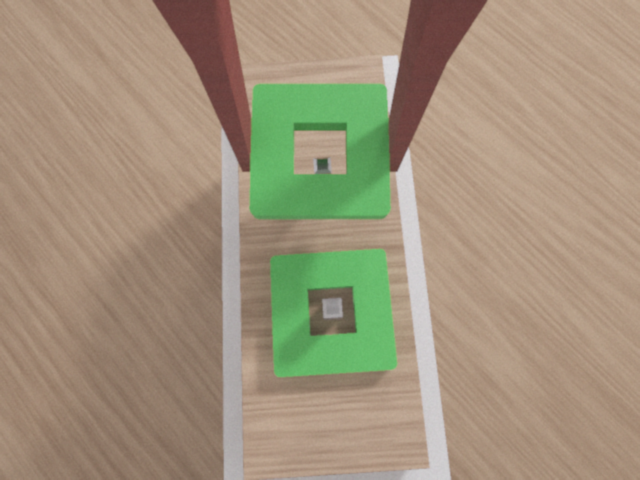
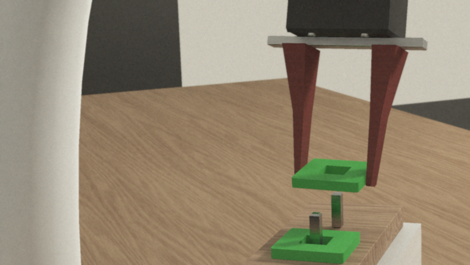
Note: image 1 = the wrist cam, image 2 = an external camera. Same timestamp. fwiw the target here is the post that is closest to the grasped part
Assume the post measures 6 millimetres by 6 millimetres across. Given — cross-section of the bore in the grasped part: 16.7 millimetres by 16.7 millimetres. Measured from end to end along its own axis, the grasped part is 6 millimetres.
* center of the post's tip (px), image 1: (322, 164)
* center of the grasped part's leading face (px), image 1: (320, 155)
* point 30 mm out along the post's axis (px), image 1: (321, 118)
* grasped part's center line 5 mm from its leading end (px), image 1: (320, 149)
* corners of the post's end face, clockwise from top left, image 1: (316, 159), (327, 158), (328, 169), (317, 169)
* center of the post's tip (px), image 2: (336, 192)
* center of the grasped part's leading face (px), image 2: (335, 179)
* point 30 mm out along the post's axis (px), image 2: (335, 145)
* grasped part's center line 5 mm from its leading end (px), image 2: (334, 172)
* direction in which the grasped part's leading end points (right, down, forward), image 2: [0.06, 0.96, 0.26]
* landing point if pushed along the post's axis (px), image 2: (335, 192)
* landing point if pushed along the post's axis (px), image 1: (320, 165)
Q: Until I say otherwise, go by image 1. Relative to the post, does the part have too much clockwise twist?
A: Yes.
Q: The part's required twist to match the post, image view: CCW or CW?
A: CCW
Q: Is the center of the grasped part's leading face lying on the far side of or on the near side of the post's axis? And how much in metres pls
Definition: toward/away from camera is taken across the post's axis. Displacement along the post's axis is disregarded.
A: near side, 0.001 m
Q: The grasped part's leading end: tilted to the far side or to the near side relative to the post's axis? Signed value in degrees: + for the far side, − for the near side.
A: 4
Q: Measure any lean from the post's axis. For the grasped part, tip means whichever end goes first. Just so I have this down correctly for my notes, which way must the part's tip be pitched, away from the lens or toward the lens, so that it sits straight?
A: Toward
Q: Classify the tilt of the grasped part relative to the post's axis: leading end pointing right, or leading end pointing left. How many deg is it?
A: left, 1 deg
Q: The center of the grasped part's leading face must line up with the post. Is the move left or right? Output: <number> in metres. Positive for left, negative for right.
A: -0.001
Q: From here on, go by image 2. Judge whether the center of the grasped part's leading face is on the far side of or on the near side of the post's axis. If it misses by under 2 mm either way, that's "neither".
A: neither
